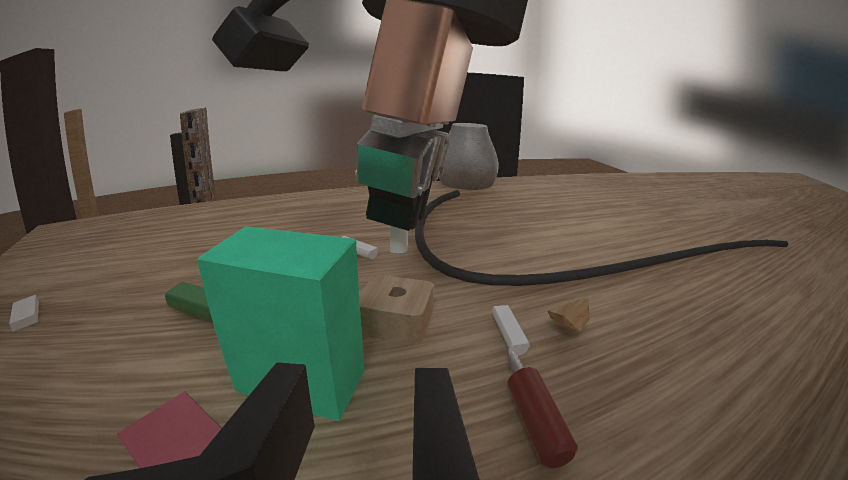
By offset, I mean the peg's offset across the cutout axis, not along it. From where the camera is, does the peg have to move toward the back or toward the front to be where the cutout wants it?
front
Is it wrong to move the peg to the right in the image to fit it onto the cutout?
Yes
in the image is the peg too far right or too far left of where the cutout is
too far right
